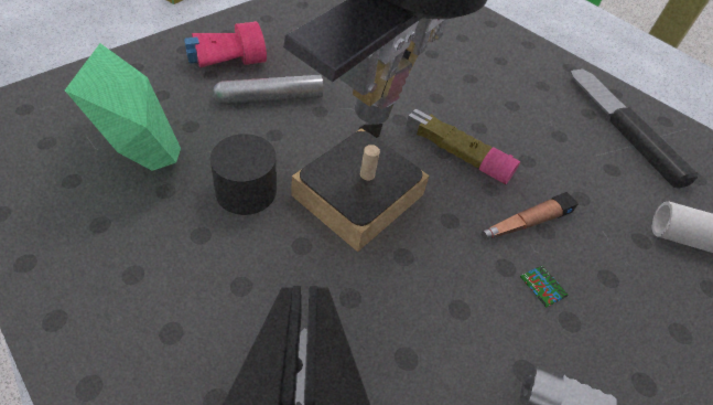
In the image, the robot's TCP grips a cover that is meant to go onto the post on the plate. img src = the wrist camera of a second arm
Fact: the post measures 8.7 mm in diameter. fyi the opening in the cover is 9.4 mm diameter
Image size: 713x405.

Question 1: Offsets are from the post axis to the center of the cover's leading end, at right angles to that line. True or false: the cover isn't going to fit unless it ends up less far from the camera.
True

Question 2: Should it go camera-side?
Yes.

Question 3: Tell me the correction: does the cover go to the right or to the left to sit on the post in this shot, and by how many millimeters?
To the right, 4 millimeters

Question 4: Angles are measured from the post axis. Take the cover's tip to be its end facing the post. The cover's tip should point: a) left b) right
b

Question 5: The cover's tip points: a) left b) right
a
